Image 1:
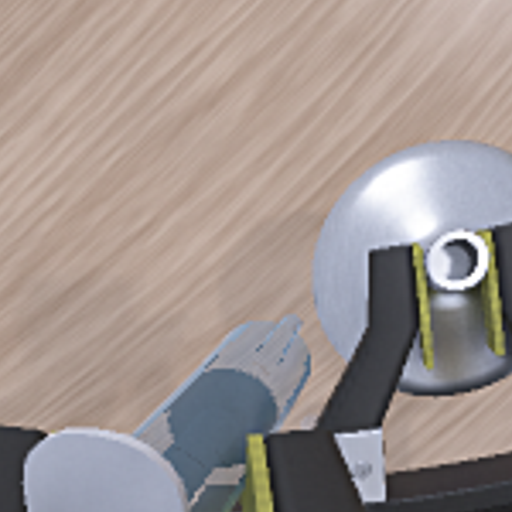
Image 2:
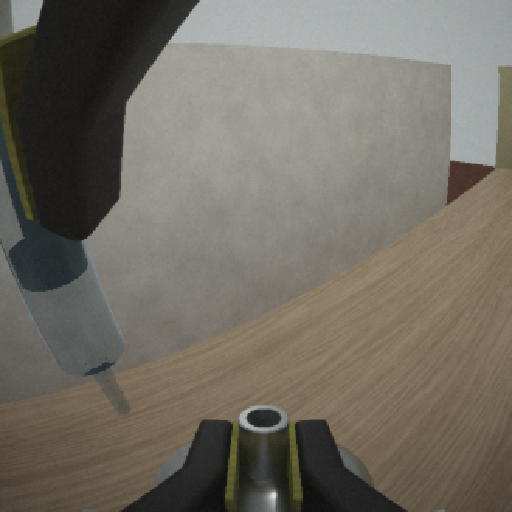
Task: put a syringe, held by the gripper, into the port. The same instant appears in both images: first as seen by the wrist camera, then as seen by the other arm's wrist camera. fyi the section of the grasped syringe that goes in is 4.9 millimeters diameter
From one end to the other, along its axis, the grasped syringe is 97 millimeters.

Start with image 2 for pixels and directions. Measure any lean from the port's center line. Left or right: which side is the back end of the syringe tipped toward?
Left
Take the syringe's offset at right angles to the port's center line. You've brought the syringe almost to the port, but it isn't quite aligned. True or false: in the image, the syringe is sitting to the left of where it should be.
True
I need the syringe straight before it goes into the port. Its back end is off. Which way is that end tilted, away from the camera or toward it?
Toward the camera.
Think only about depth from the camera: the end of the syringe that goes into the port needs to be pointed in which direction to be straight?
Toward the camera
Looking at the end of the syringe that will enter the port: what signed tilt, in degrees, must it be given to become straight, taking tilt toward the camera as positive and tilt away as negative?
17°
